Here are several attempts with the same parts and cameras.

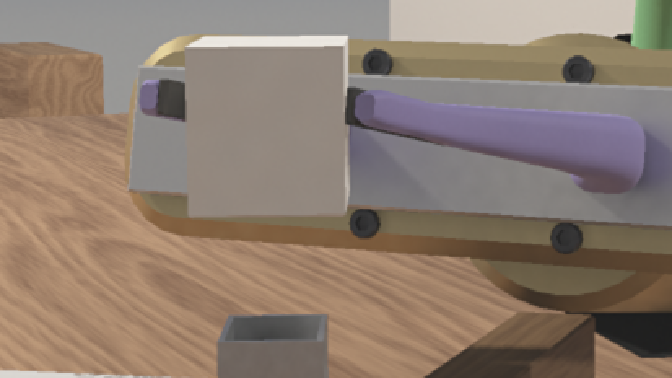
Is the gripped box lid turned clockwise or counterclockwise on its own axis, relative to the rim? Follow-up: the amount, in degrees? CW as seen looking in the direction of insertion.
0°
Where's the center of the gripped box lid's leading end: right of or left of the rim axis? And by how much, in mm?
Right, 0.1 mm

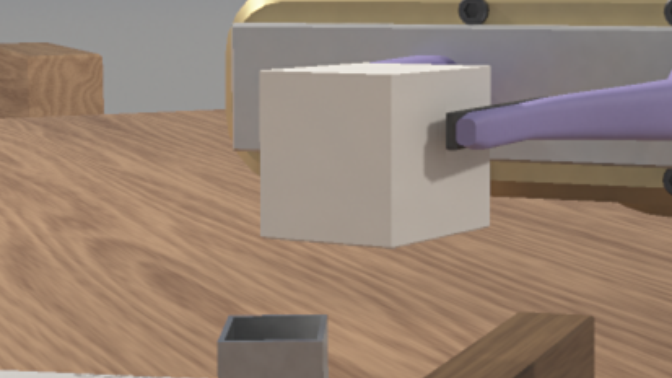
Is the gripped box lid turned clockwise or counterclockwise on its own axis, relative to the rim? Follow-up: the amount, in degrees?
Clockwise, 32°
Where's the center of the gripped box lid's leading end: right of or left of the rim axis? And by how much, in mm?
Right, 13.1 mm

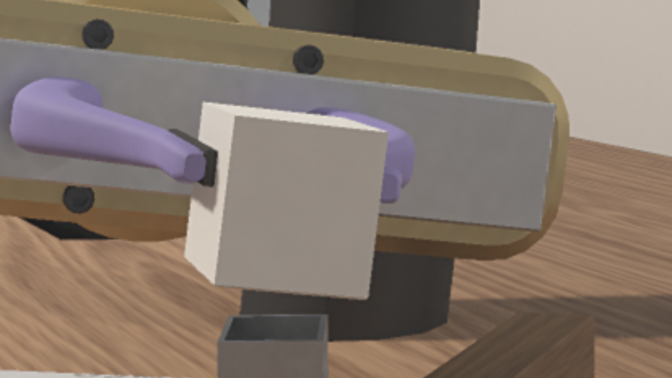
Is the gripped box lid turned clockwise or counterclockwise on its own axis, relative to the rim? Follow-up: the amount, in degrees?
Counterclockwise, 15°
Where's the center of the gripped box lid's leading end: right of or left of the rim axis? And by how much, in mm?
Left, 0.1 mm

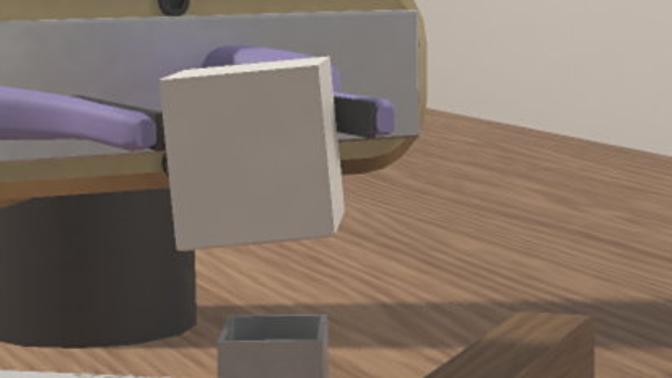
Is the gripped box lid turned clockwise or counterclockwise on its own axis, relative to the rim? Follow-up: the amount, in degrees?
Clockwise, 1°
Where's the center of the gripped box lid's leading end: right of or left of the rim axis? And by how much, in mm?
Left, 1.0 mm
